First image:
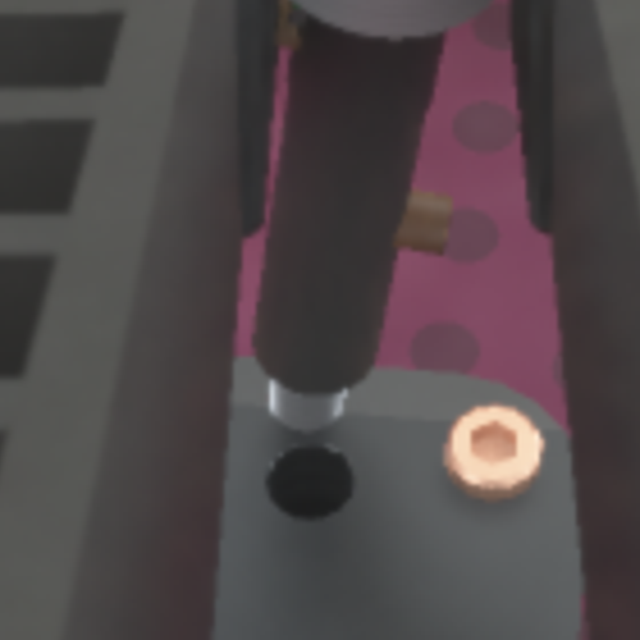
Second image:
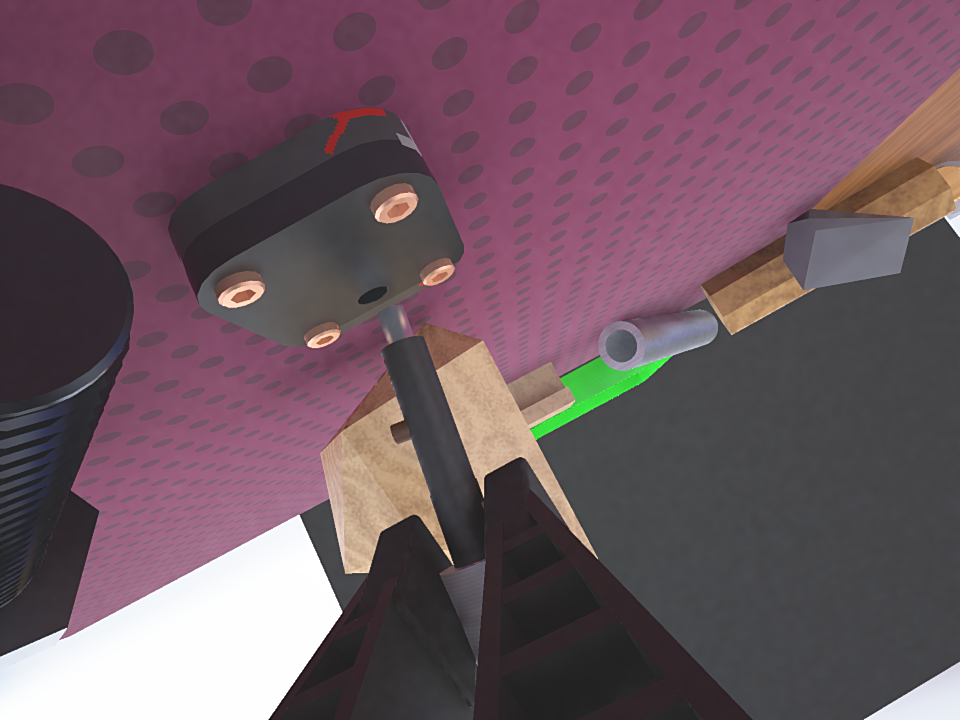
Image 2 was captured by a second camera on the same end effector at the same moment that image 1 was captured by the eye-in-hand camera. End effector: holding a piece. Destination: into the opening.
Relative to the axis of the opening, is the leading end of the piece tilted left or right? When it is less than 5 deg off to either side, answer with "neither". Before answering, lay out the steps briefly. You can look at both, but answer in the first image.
Leading end at (305, 400)
30 mm back along its center line: (363, 68)
If it were straight, that would be at (287, 63)
The difference has a component of 75.6 px right
At about 20.23 px/mm, that's 75.6 / 20.23 = 3.7 mm
Its tail end leans asin(3.7 / 30) = 7° that way, so its leading end points left
=> left

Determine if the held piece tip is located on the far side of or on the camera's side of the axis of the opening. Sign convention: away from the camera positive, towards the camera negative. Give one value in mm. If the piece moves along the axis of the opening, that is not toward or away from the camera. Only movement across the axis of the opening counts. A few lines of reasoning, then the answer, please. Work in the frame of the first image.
The first image: leading end at (305, 400), opening at (310, 481)
The second image: leading end at (390, 310), opening at (373, 295)
Let g be the gap along the axis, d the offset away from the first image's camera, and s the offset to the right in the first image
s ≈ -0.1 mm
In the first image it looks 4.5 mm out along the axis: 0.52 g + 0.85 d = 4.5
In the second image it looks 3.2 mm out along the axis: 0.93 g + 0.35 d + 0.11 s = 3.2
Solving: g = 1.9 mm, d = 4.1 mm
=> 4.1

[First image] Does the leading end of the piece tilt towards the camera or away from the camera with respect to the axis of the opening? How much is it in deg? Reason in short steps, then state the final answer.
If it were straight, the piece would be seen about 33° from end-on
It's seen about 33° from end-on
Its tail end leans 33 - 33 = 0°
=> 0 deg
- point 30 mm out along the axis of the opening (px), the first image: (293, 152)
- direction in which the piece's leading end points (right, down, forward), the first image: [-0.13, 0.69, 0.71]
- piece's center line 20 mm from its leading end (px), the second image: (433, 430)
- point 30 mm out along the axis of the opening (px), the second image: (464, 474)
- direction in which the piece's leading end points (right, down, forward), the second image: [-0.35, -0.92, 0.19]
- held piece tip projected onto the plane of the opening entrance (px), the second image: (384, 300)
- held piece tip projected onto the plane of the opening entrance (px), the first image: (306, 419)

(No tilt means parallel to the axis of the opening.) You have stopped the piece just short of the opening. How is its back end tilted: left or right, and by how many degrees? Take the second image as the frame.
Left, 7°

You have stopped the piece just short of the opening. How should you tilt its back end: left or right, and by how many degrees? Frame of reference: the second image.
Right, 7°
